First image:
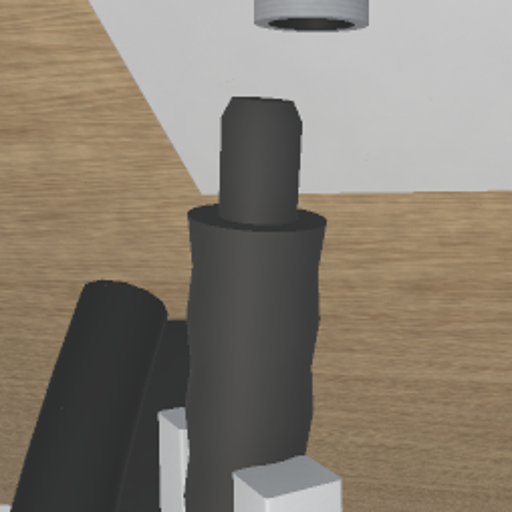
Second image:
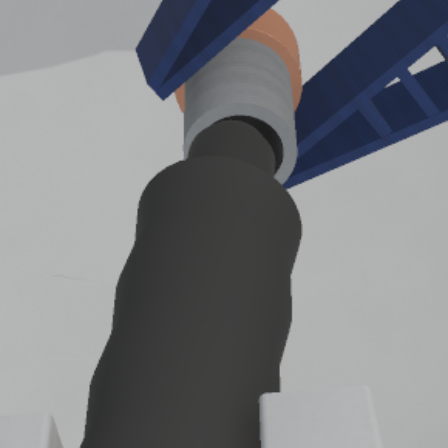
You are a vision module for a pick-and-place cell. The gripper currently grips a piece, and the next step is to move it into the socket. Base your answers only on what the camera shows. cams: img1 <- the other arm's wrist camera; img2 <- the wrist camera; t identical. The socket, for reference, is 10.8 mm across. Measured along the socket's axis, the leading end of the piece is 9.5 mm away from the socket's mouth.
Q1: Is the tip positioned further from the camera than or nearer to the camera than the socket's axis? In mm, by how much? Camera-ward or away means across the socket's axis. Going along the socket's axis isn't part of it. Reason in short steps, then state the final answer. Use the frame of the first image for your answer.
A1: The first image: tip at (262, 99), socket at (311, 24)
The second image: tip at (234, 148), socket at (240, 153)
Let g be the gap along the axis, d the offset away from the first image's camera, and s the offset to the right in the first image
s ≈ -6.3 mm
In the first image it looks 9.0 mm out along the axis: 0.99 g + 0.13 d = 9.0
In the second image it looks -0.7 mm across the axis (right is positive): -0.84 d + 0.55 s = -0.7
Solving: g = 9.5 mm, d = -3.3 mm
Final answer: Nearer, 3.3 mm

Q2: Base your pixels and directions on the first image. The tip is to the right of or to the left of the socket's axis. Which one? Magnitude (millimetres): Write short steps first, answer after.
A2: Tip at (262, 99), socket at (311, 24)
Gap along the axis ≈ 9.5 mm
Pushed straight in, it lands at (261, 19)
Its miss has a component of 49.6 px to the left
Scale that way ≈ 7.94 px/mm
Offset = 49.6 / 7.94 = 6.2 mm
Final answer: Left, 6.2 mm

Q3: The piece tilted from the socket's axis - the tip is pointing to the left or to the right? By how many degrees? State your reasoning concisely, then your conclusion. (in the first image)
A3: Tip at (262, 99)
50 mm back along its center line: (248, 451)
If it were straight, that would be at (267, 467)
The difference has a component of 21.2 px to the left
At about 6.99 px/mm, that's 21.2 / 6.99 = 3.0 mm
Its tail end leans asin(3.0 / 50) = 3° that way, so its tip points to the right
Final answer: Right, 3 degrees

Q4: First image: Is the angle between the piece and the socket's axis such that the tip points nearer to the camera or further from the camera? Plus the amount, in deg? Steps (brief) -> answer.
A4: Tip at (262, 99)
50 mm back along its center line: (248, 451)
If it were straight, that would be at (267, 467)
The difference has a component of 14.8 px further from the camera
At about 2.72 px/mm, that's 14.8 / 2.72 = 5.4 mm
Its tail end leans asin(5.4 / 50) = 6° that way, so its tip points nearer to the camera
Final answer: Nearer, 6 degrees
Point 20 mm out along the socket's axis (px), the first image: (311, 182)
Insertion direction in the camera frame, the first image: [0.01, -0.98, -0.22]
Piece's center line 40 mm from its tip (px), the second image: (189, 384)
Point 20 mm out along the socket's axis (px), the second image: (243, 249)
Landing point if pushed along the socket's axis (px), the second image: (233, 105)
